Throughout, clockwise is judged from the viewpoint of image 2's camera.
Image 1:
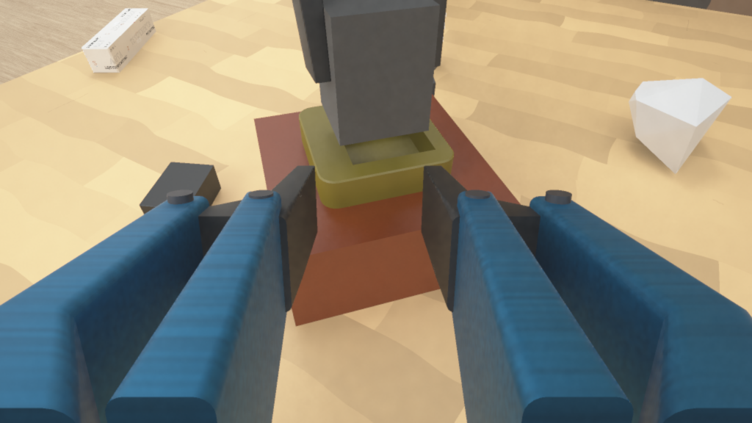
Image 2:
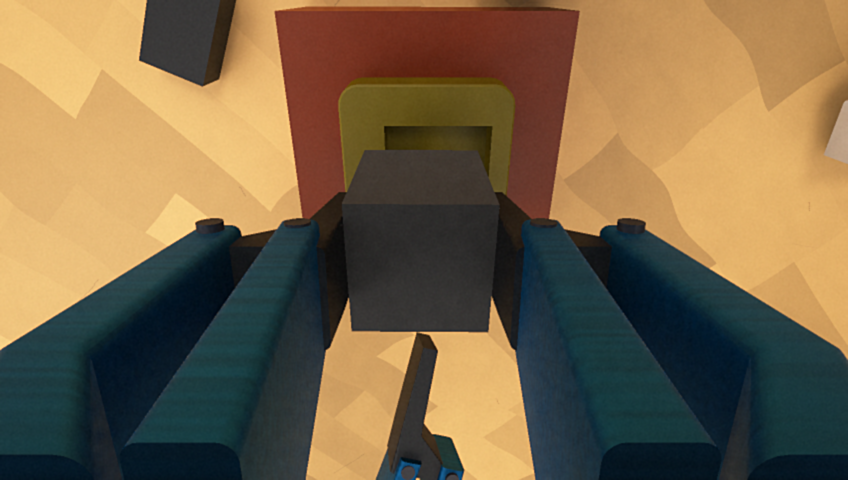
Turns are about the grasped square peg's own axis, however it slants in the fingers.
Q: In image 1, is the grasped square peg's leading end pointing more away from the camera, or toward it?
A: Away
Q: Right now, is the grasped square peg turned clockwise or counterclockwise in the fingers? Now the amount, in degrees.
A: 0.3° clockwise
